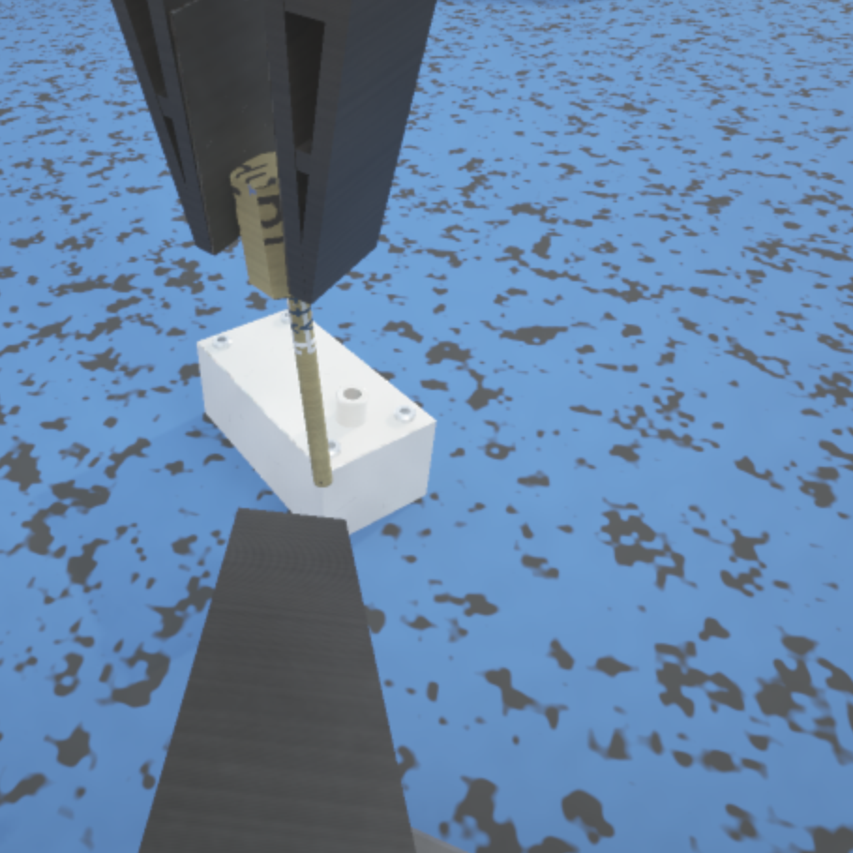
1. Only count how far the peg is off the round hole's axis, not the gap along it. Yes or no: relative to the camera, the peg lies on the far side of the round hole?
No
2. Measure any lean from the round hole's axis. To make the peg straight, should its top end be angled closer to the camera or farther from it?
It should be angled closer to the camera.
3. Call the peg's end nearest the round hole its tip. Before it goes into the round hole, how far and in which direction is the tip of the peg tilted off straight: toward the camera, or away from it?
2° toward the camera
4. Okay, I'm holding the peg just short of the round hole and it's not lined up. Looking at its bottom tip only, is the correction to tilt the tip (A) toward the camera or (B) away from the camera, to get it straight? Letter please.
B
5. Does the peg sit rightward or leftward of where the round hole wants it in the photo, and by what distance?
Leftward, 5.8 mm
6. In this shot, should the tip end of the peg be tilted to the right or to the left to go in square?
It should be tilted to the left.
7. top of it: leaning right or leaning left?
left
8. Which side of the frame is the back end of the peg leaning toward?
Left
